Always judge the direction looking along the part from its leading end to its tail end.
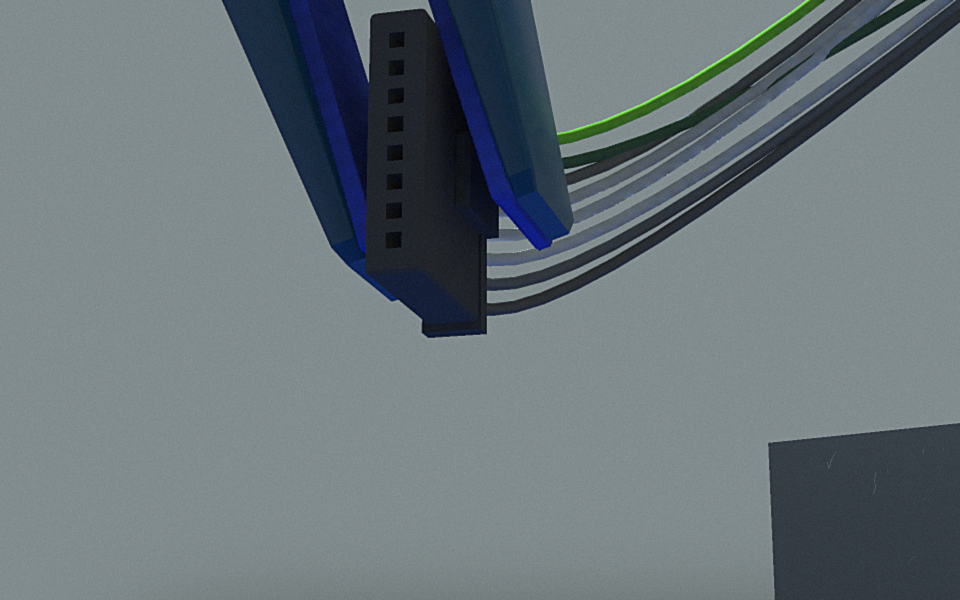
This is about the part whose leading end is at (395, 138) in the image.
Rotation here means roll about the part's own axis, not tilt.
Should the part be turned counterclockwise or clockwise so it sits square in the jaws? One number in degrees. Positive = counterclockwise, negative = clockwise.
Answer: 17
